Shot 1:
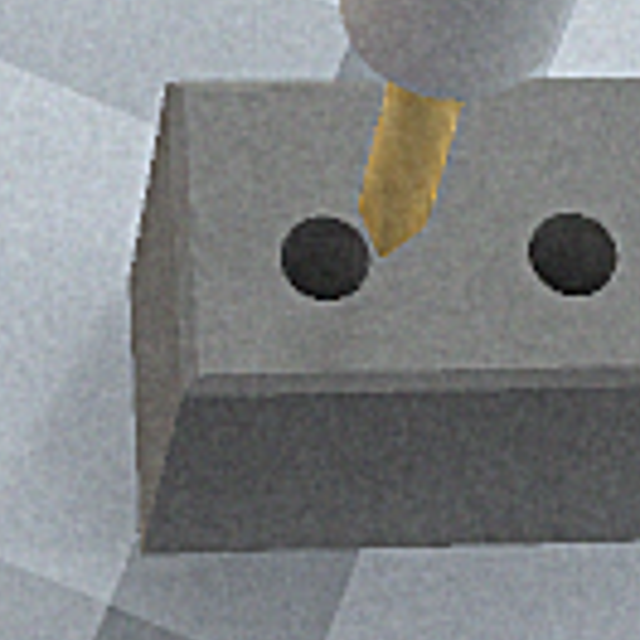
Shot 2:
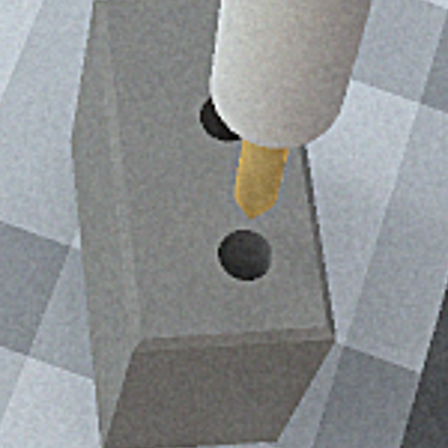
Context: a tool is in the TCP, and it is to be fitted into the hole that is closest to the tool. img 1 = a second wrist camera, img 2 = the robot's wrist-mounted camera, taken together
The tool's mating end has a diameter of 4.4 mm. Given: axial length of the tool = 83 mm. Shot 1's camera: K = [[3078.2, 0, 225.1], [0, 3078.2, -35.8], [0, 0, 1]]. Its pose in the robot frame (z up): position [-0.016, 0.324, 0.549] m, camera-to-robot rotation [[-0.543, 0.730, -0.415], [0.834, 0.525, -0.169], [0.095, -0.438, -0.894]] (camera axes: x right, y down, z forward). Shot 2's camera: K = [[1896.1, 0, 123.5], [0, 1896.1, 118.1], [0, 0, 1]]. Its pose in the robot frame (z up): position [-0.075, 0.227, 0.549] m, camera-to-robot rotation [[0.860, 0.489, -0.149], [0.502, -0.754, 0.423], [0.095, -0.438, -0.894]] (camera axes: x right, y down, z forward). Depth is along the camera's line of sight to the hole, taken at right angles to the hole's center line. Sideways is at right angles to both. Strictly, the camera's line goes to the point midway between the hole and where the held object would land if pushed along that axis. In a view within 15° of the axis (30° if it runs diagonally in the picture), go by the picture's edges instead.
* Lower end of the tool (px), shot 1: [382, 252]
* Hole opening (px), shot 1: [325, 258]
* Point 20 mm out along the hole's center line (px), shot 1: [368, 135]
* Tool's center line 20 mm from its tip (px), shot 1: [422, 101]
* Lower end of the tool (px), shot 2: [250, 216]
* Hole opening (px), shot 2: [245, 255]
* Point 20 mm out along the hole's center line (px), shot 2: [277, 175]
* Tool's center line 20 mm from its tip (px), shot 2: [267, 138]
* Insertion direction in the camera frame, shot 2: [-0.09, 0.44, 0.89]
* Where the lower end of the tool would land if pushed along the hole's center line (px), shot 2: [247, 226]
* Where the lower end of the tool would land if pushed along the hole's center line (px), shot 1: [376, 266]

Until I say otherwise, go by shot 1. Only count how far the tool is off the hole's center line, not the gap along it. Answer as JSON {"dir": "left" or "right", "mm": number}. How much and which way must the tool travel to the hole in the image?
{"dir": "left", "mm": 3}

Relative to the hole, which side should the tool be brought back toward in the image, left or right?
Left

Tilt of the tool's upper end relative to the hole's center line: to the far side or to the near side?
Far side

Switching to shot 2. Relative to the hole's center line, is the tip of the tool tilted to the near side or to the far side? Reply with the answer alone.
Far side

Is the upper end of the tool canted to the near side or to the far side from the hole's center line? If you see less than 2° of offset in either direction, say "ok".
Near side
